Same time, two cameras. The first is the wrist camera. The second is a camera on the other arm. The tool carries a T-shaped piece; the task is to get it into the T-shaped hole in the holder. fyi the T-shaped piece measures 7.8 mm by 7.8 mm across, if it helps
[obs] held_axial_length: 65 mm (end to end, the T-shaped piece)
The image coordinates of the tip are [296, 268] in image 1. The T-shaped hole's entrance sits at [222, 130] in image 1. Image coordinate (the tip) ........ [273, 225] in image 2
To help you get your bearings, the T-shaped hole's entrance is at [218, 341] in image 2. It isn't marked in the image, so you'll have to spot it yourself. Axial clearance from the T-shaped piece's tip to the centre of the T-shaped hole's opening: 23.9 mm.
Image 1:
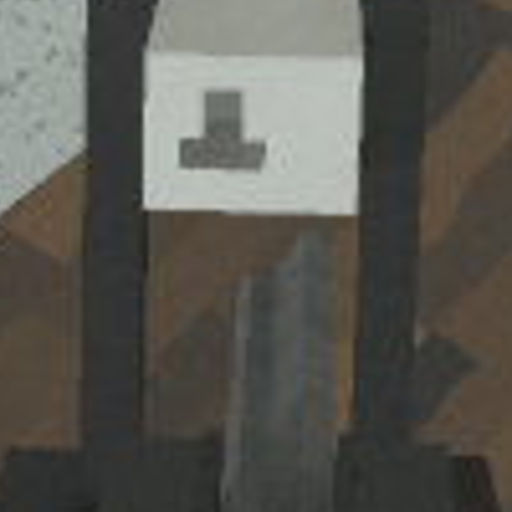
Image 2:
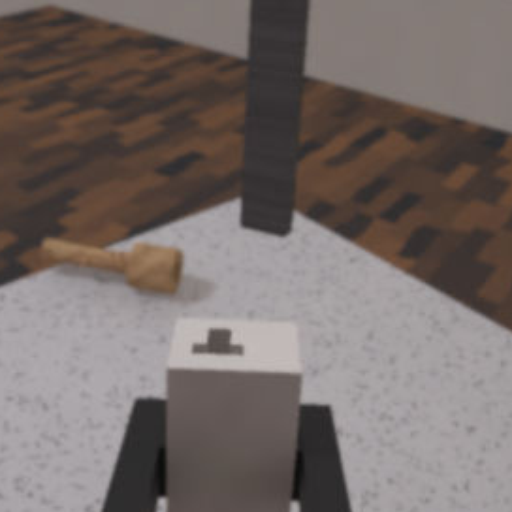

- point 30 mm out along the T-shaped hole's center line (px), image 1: [208, 247]
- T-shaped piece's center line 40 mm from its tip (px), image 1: [291, 489]
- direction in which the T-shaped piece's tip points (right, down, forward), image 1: [-0.06, -0.30, 0.95]
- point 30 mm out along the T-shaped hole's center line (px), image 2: [224, 177]
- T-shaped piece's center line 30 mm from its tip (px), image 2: [286, 28]
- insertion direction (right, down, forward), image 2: [-0.06, 0.91, 0.40]
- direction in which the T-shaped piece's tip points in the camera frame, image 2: [-0.06, 0.91, 0.40]
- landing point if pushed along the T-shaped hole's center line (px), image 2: [265, 356]
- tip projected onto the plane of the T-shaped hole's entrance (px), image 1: [299, 173]

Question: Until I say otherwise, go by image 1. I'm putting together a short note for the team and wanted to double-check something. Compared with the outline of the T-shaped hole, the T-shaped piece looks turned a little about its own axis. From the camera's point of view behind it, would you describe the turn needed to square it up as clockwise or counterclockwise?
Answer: Counterclockwise

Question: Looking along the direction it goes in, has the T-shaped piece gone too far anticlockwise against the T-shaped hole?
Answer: No

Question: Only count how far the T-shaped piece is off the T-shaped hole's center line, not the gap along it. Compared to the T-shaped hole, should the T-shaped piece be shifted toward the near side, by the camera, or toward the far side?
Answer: Toward the near side, 4.2 mm.

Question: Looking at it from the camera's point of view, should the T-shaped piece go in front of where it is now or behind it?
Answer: front

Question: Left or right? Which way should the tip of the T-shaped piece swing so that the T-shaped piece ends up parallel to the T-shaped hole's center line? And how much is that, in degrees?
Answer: 0 deg
